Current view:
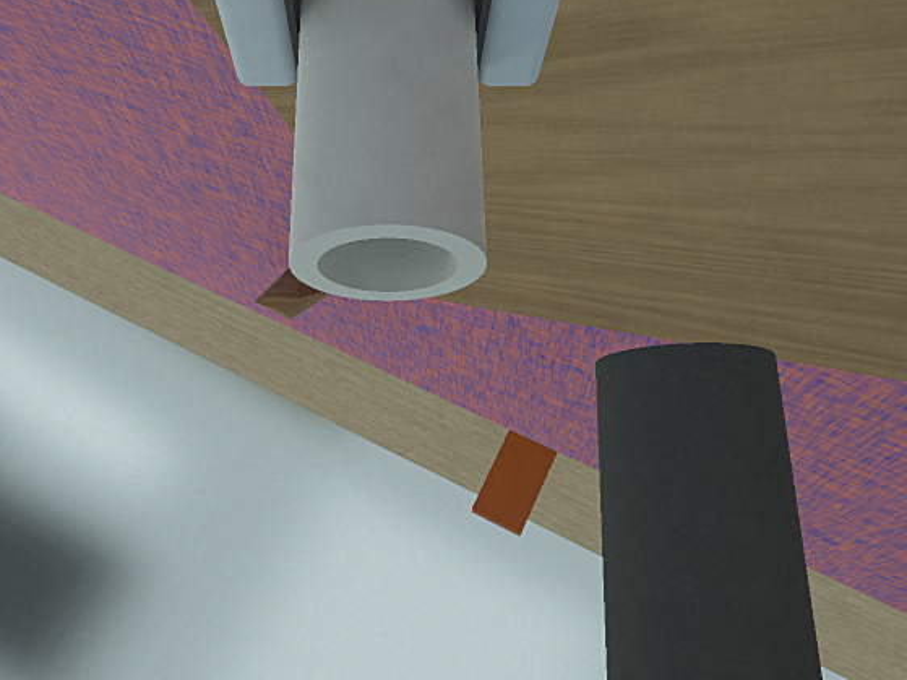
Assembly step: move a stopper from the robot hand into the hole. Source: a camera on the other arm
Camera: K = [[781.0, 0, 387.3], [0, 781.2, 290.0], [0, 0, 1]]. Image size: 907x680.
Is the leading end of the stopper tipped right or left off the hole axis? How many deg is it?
2 degrees right
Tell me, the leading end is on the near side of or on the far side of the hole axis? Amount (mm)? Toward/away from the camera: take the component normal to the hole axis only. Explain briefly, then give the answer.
Leading end at [682, 361], hole at [387, 267]
Gap along the axis ≈ 11.2 mm
Pushed straight in, it lands at [660, 202]
Its miss has a component of 44.6 px to the near side
Scale that way ≈ 5.44 px/mm
Offset = 44.6 / 5.44 = 8.2 mm
Final answer: 8.2 mm to the near side
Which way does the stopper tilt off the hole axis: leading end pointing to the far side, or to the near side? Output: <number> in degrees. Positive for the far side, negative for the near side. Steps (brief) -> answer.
Leading end at [682, 361]
10 mm back along its center line: [696, 525]
If it were straight, that would be at [704, 525]
The difference has a component of 2.4 px to the far side
At about 3.54 px/mm, that's 2.4 / 3.54 = 0.7 mm
Its rear end leans asin(0.7 / 10) = 4° that way, so its leading end points to the near side
Final answer: -4
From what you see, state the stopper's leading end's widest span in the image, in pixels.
180
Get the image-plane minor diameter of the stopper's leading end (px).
33
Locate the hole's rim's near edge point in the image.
[374, 238]
